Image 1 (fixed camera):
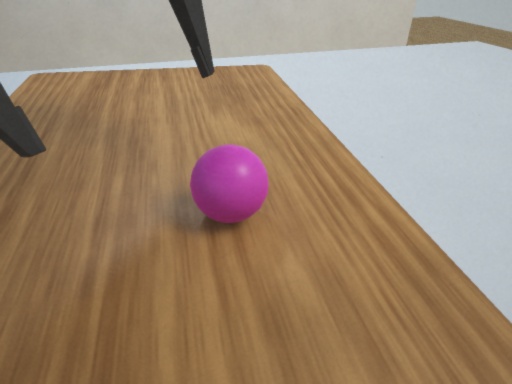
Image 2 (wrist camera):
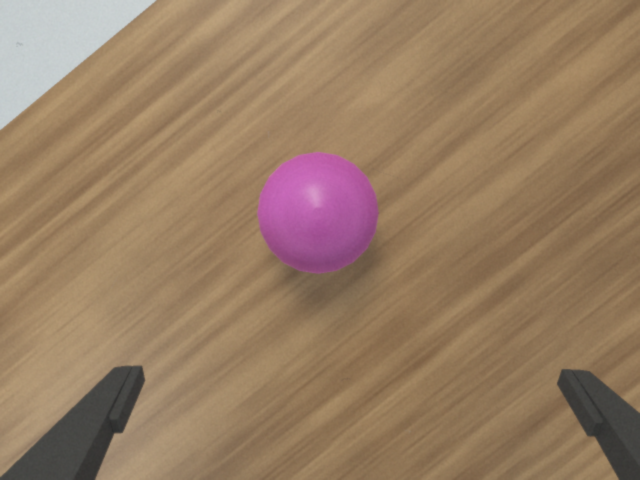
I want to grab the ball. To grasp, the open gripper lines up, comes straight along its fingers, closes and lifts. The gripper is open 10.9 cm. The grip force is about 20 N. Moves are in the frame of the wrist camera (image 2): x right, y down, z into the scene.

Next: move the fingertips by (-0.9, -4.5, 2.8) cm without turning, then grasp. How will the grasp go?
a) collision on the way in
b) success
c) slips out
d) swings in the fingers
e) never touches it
b

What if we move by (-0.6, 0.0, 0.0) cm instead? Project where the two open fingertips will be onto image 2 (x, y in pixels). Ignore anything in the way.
(120, 370) and (534, 373)

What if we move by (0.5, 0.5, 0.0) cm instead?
(163, 390) and (576, 393)

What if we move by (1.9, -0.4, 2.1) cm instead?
(232, 339) and (586, 342)

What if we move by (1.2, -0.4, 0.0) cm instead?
(189, 355) and (602, 358)
